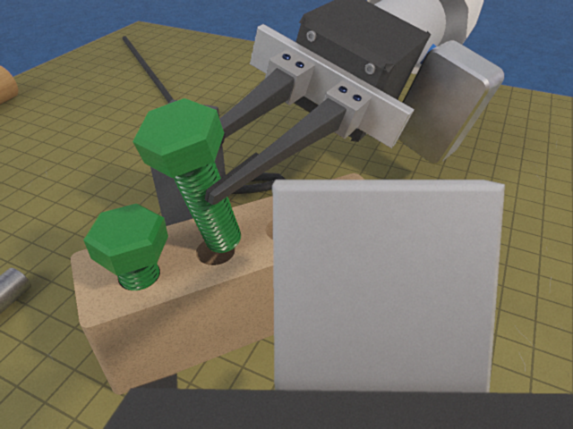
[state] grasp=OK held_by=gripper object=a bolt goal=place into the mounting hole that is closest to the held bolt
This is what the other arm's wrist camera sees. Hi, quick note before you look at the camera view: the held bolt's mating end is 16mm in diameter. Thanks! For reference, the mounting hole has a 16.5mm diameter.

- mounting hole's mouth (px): [215, 251]
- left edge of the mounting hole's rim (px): [195, 253]
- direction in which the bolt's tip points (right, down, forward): [0.16, 0.64, 0.75]
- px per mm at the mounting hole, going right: 2.4
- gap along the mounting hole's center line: 2.9 mm
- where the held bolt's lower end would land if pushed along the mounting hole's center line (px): [224, 243]
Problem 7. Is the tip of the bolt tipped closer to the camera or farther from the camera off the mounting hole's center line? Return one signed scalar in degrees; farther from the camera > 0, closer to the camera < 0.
7
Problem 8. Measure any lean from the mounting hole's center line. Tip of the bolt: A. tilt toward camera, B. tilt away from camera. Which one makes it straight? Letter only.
A
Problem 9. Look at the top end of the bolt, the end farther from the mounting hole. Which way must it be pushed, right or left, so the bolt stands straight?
Right
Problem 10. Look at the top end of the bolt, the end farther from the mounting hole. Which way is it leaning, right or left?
Left
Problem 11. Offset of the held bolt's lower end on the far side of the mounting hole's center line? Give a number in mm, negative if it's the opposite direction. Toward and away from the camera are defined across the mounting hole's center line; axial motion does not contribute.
3.7
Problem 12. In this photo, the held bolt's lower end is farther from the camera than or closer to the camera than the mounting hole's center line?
farther
